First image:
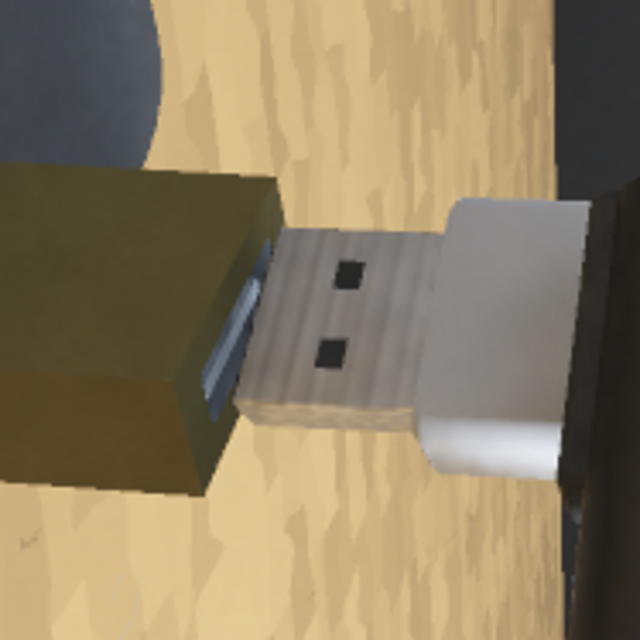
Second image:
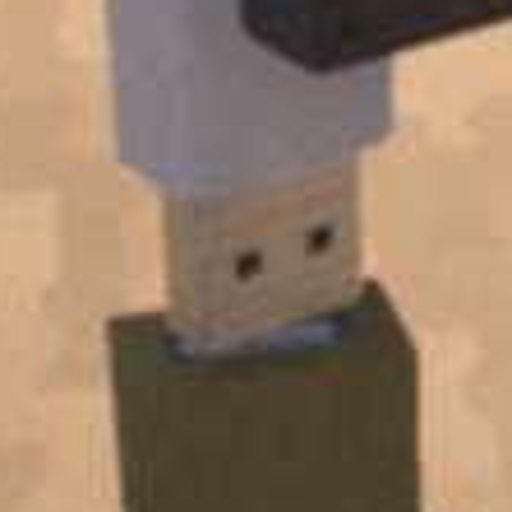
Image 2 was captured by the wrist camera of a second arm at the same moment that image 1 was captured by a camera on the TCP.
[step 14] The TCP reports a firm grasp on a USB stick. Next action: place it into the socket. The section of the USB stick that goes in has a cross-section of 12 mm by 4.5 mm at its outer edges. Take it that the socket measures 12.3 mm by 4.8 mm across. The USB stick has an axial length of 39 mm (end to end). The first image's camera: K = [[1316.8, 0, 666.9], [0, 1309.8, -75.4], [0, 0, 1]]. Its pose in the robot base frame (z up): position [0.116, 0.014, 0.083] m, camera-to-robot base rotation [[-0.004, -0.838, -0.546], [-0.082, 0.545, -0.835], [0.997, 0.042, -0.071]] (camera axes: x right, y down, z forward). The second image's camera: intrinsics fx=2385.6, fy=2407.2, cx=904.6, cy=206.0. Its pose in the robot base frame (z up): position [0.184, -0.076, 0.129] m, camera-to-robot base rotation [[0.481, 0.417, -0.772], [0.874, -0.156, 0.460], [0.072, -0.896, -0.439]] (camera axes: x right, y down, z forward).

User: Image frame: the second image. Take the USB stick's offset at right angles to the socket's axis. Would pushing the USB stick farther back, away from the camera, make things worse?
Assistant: No
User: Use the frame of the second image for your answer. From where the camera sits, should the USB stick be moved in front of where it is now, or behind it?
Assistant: behind
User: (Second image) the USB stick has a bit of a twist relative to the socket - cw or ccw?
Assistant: ccw
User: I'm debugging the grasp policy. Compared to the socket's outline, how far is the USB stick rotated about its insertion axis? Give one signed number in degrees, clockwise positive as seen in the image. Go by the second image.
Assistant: -21°
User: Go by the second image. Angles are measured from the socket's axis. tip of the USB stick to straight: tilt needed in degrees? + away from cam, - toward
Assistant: -2°
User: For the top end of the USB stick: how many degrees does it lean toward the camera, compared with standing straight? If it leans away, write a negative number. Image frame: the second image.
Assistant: +2°
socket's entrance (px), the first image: (242, 327)
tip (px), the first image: (264, 323)
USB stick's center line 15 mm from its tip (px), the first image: (488, 332)
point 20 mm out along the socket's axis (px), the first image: (539, 346)
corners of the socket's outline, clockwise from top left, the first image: (268, 236), (278, 285), (213, 427), (200, 375)
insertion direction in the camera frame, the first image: [-1.00, -0.04, 0.07]
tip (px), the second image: (267, 315)
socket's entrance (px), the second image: (261, 333)
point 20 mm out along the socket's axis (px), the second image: (246, 50)
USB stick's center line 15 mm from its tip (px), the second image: (257, 106)
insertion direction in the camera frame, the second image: [-0.07, 0.90, 0.44]
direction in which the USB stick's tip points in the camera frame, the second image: [-0.08, 0.88, 0.46]
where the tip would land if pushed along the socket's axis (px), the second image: (269, 338)
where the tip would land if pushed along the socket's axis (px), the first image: (238, 322)
